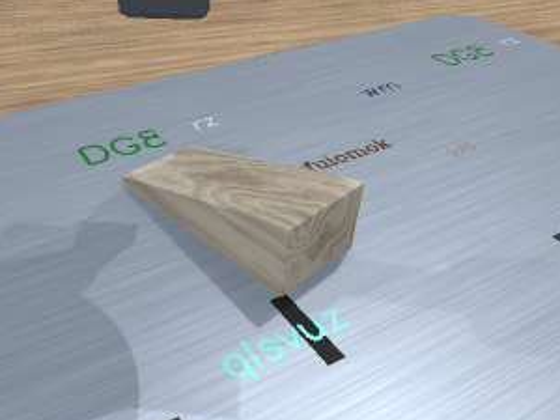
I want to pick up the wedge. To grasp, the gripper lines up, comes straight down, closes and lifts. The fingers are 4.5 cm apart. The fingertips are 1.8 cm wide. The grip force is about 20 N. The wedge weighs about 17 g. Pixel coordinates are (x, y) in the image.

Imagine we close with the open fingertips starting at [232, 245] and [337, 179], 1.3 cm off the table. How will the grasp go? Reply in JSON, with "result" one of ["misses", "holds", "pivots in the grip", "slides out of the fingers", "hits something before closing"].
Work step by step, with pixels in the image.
Way in: clear.
The fingers overlap it by 0.9 cm from their tips.
Width at the pads: 3.0 cm
Once gripped, the pads press on it head-on.
Weight: about 17 g
Center of mass: [251, 205], 1.3 cm horizontally from the middle of where it's gripped
The pads can hold that.
Answer: {"result": "holds"}
